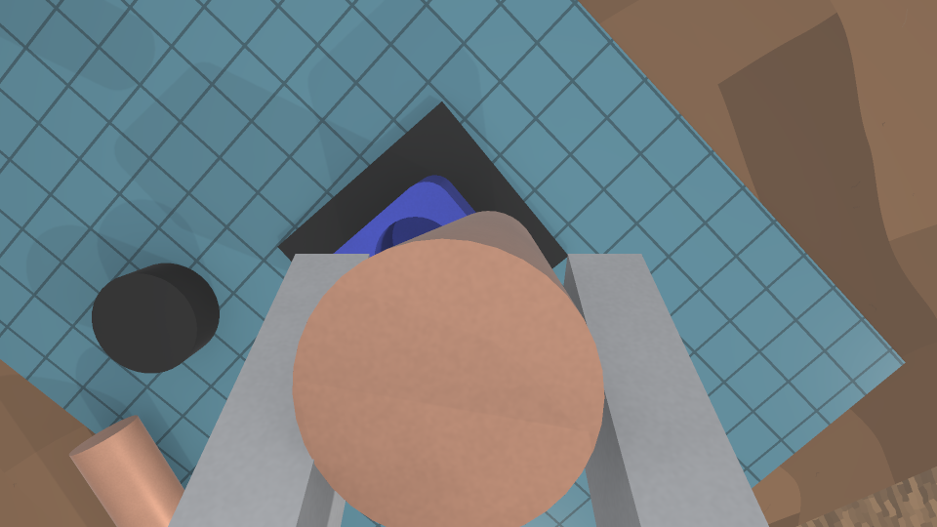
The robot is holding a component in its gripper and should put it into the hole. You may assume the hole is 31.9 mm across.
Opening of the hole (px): (416, 258)
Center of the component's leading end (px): (488, 259)
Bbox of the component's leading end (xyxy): [440, 211, 537, 306]
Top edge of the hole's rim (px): (415, 216)
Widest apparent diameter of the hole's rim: 83 px
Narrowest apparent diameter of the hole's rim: 80 px
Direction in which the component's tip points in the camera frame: [0.07, -0.12, 0.99]
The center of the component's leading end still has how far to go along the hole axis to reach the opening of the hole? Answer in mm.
Hard to tell from nearly end-on: about 24 to 46 mm. A side view would help.
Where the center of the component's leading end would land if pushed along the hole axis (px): (485, 243)
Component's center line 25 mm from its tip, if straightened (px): (491, 277)
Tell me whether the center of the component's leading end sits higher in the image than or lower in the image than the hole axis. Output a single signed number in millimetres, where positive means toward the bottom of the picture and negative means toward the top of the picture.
-6
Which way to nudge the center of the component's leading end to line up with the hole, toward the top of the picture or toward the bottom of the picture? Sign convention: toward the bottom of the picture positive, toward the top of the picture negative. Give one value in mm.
6
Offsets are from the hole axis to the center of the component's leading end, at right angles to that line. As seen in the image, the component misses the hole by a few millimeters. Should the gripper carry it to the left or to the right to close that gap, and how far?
To the left, 27 mm
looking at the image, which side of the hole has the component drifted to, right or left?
right
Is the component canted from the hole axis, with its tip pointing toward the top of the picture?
No
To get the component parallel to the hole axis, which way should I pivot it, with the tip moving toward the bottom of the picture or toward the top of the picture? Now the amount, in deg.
5° up
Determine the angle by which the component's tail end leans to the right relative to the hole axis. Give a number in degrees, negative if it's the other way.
-4
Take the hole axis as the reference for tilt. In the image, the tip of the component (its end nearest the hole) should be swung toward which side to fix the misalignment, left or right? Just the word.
left
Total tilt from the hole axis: 7°
